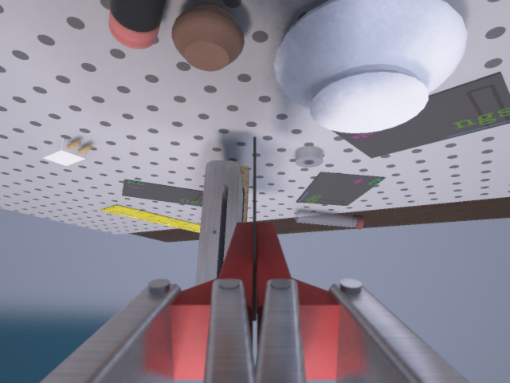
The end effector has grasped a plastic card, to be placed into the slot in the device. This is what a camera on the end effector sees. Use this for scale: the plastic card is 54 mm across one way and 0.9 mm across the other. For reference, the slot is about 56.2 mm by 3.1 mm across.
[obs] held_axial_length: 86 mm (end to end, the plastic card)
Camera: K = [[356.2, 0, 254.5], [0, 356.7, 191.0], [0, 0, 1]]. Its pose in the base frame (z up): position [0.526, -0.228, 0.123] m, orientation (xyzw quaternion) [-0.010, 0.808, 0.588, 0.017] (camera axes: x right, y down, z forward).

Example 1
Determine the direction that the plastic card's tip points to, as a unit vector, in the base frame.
[0.00, 1.00, 0.00]
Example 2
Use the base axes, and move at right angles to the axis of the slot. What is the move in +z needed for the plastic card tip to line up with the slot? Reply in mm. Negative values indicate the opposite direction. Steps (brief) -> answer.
Move right ≈ -18.2 mm, along [-1.00, 0.00, -0.04]
Move down in the image ≈ -15.5 mm, along [-0.04, 0.00, 1.00]
z: -18.2 × -0.04 + -15.5 × 1.0 = -14.8 mm
Answer: -14.8
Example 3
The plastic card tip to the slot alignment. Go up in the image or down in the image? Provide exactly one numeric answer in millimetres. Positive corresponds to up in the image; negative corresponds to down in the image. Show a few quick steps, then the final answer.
Tip at (255, 259), slot at (222, 232)
Gap along the axis ≈ 7.6 mm
Pushed straight in, it lands at (255, 260)
Its miss has a component of 28.5 px down in the image
Scale that way ≈ 1.84 px/mm
Offset = 28.5 / 1.84 = 15.5 mm
Answer: 15.5
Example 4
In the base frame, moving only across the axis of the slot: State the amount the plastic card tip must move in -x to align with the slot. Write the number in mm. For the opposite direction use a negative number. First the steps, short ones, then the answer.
Move right ≈ -18.2 mm, along [-1.00, 0.00, -0.04]
Move down in the image ≈ -15.5 mm, along [-0.04, 0.00, 1.00]
x: -18.2 × -1.0 + -15.5 × -0.04 = 18.8 mm
Answer: -18.8
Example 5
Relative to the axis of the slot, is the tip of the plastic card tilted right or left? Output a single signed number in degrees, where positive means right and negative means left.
0
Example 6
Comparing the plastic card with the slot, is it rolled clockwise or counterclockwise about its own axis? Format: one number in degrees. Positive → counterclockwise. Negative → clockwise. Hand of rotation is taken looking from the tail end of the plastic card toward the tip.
2
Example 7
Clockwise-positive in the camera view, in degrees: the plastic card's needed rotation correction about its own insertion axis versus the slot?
2°
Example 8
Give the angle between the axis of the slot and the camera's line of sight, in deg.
13
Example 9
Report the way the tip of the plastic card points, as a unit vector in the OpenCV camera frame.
[0.00, 0.31, 0.95]
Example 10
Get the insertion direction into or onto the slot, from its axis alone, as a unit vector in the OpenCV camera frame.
[0.00, 0.31, 0.95]
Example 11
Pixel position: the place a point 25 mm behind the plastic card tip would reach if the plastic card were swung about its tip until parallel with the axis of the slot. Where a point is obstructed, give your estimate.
(255, 252)
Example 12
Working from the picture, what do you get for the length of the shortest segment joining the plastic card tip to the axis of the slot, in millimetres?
23.9
